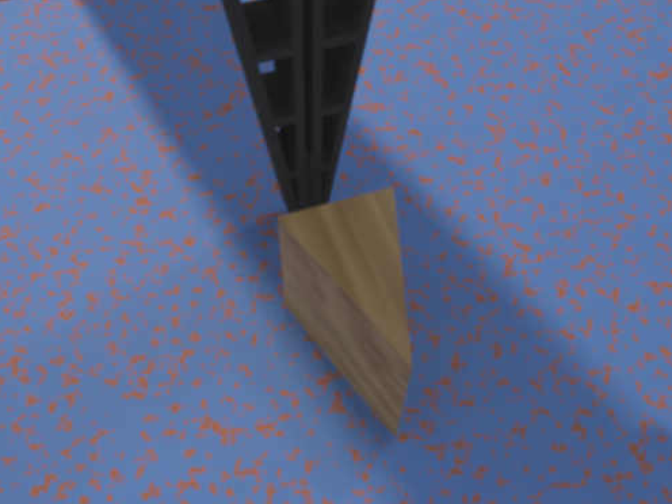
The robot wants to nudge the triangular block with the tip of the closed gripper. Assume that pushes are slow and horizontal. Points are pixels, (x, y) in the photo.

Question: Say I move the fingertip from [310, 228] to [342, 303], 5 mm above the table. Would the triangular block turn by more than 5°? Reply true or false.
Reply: false

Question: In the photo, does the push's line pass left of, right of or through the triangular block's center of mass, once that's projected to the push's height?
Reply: Through it

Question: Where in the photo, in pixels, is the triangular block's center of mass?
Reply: [355, 298]
